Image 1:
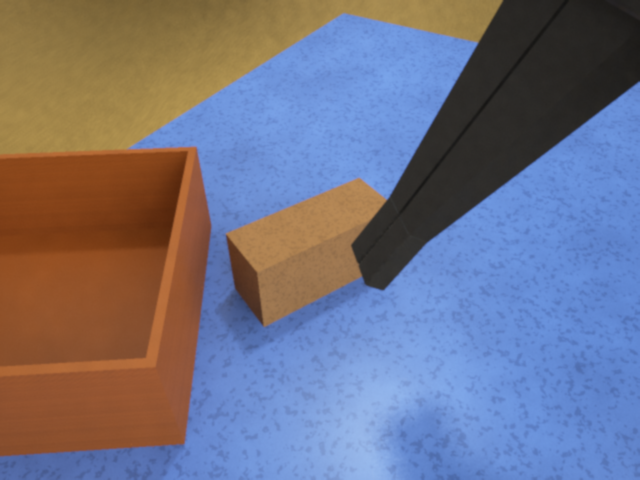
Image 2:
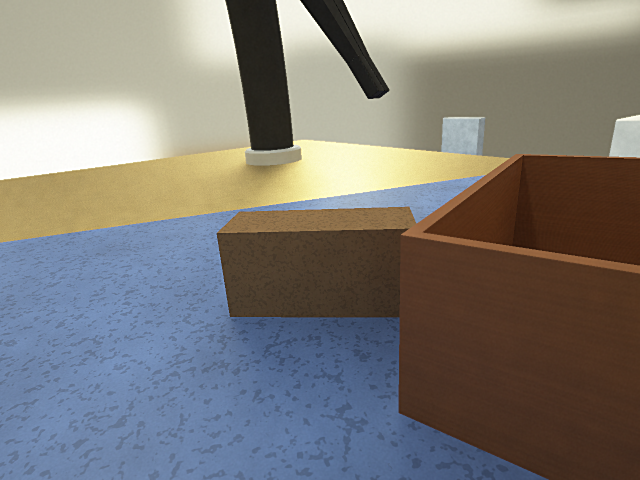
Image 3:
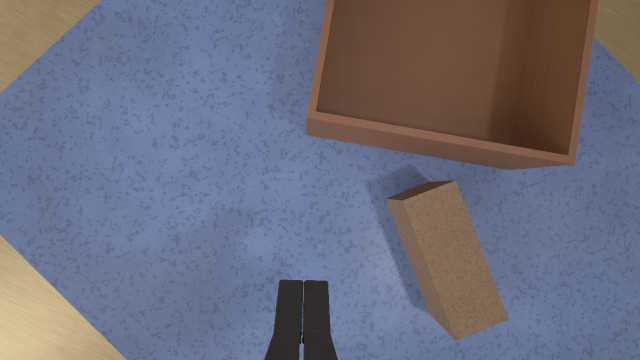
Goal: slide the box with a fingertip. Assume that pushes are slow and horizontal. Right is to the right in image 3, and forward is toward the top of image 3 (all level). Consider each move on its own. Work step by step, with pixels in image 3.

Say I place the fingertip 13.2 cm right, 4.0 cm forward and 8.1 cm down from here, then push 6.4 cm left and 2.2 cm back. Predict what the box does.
Center of mass: (441, 253)
Path: (508, 187) to (410, 221)
Looking along the push, its line passes 2.3 cm right of the center of mass.
Pushing on the right turns it counterclockwise.
Answer: It slides, and turns counterclockwise by about 45° (seen from above).

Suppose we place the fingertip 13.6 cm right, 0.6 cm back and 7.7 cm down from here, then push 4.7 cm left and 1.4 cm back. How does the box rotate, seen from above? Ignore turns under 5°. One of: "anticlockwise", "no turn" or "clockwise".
Center of mass: (441, 253)
Path: (517, 258) to (445, 281)
Looking along the push, its line passes 2.0 cm left of the center of mass.
Pushing on the left turns it clockwise.
Answer: clockwise

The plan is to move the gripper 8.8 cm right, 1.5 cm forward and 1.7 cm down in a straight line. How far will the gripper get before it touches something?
Path of the gripper's tip: (303, 286) to (496, 240)
Height above the table: 9.0 cm to 7.3 cm
Nothing is in the way.
Answer: All the way

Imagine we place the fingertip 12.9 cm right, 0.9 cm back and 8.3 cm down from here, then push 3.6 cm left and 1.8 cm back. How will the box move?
Center of mass: (441, 253)
Path: (502, 261) to (448, 289)
Looking along the push, its line passes 2.8 cm left of the center of mass.
Pushing on the left turns it clockwise.
Answer: It slides, and turns clockwise by about 35° (seen from above).

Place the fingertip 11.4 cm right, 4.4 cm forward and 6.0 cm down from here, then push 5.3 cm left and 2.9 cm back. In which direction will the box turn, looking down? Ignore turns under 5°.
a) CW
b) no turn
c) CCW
Center of mass: (441, 253)
Path: (499, 179) to (410, 229)
Looking along the push, its line passes 2.5 cm right of the center of mass.
Pushing on the right turns it counterclockwise.
Answer: c

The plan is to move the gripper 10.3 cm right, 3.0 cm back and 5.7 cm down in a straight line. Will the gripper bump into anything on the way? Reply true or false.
Path of the gripper's tip: (303, 286) to (483, 308)
Height above the table: 9.0 cm to 3.3 cm
After 10.2 cm, a finger hits the box at (463, 310).
Answer: true
